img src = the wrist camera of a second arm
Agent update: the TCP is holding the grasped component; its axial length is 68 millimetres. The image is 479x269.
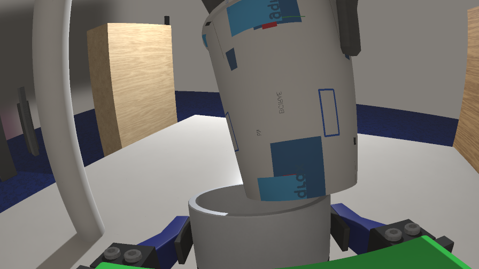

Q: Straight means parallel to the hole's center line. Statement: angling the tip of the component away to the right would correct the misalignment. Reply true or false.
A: false

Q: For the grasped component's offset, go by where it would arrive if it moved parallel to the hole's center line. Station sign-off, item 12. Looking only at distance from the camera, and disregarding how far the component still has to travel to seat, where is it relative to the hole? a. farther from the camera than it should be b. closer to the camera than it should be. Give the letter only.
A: b

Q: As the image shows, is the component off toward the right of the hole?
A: Yes

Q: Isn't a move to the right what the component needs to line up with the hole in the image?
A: No

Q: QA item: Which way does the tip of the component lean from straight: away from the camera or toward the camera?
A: The tip leans 4° toward the camera.
